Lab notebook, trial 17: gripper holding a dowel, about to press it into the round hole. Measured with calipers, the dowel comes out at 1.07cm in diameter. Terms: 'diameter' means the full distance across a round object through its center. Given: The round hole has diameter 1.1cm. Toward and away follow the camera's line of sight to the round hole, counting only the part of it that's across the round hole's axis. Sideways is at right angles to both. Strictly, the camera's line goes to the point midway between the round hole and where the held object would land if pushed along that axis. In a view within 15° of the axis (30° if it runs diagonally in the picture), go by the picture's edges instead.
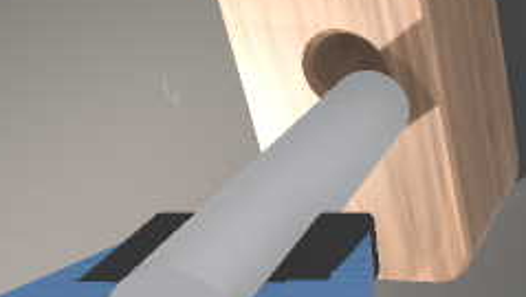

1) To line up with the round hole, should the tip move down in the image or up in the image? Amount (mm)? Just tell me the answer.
6 mm up
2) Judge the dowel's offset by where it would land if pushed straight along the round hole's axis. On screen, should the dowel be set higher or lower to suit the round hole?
higher
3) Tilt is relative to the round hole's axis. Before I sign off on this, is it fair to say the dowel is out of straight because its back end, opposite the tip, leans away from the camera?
No
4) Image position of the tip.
(370, 107)
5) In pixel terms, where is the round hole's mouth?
(346, 72)
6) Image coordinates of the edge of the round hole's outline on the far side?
(324, 94)
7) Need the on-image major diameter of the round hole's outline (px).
82
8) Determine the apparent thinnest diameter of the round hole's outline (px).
64
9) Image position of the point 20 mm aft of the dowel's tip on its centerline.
(313, 170)
